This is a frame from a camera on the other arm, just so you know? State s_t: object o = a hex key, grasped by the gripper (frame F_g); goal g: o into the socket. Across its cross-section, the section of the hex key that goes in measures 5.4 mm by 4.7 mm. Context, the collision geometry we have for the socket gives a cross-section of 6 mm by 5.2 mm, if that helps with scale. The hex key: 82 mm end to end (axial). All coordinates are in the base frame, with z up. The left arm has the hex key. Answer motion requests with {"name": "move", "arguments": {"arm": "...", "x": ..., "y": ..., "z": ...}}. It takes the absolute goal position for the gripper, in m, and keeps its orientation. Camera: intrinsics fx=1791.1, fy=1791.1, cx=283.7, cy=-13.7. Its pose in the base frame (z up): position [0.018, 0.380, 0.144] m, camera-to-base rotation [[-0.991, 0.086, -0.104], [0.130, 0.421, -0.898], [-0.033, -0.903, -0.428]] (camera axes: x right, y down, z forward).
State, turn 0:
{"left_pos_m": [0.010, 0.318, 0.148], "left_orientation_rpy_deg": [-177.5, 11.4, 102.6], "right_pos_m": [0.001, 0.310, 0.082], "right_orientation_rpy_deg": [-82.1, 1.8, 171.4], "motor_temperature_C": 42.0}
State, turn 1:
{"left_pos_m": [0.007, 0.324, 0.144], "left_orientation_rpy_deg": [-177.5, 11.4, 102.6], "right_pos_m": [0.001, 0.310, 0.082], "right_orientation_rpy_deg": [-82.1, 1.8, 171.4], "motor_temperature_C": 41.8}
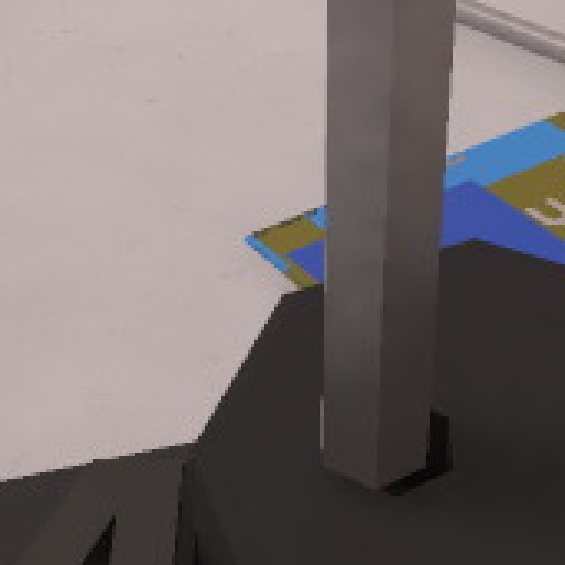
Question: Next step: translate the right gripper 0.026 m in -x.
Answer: {"name": "move", "arguments": {"arm": "right", "x": -0.025, "y": 0.310, "z": 0.082}}
